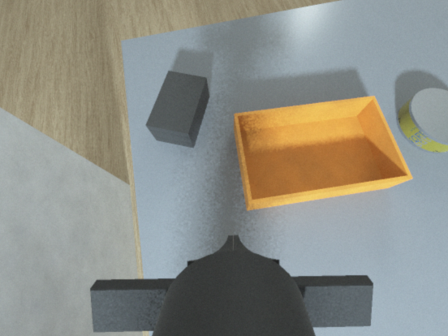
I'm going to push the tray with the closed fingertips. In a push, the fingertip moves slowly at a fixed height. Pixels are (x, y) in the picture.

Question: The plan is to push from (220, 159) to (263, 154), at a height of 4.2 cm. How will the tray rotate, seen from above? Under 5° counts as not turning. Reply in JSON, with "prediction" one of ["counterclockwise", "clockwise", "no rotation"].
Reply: {"prediction": "no rotation"}
